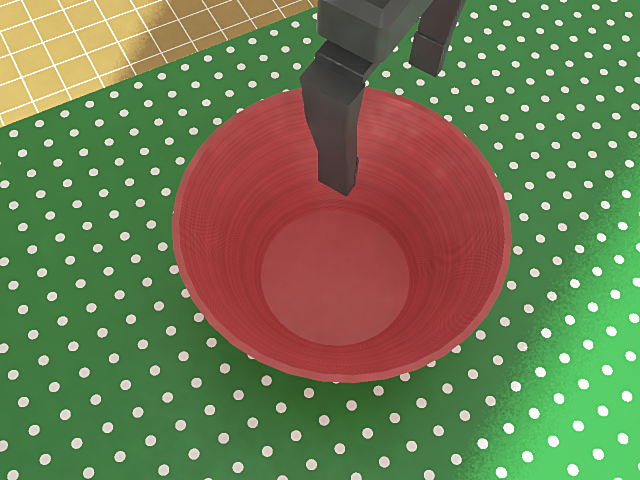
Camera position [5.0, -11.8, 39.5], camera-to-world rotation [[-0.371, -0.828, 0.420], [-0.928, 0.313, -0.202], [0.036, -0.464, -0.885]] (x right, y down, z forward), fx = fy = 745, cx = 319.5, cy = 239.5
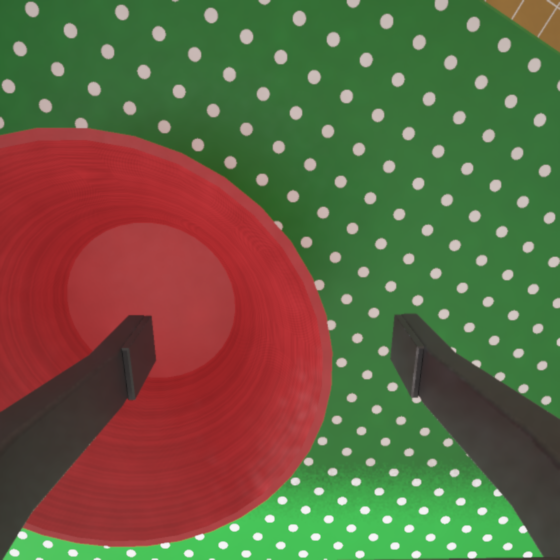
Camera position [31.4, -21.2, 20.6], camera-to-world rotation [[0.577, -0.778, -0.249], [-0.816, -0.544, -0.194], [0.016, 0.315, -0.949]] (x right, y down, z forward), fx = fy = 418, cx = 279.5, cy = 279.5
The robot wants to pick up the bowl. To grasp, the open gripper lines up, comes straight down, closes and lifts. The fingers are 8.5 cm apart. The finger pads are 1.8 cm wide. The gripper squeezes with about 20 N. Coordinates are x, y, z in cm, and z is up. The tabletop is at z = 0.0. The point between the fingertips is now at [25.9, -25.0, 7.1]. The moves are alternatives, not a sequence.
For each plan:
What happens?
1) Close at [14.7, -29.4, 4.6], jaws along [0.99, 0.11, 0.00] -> A finger hits the bowl on the way in.
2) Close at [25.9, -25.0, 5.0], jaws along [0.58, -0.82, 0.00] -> It swings in the fingers, since they grip too far from its center of mass.
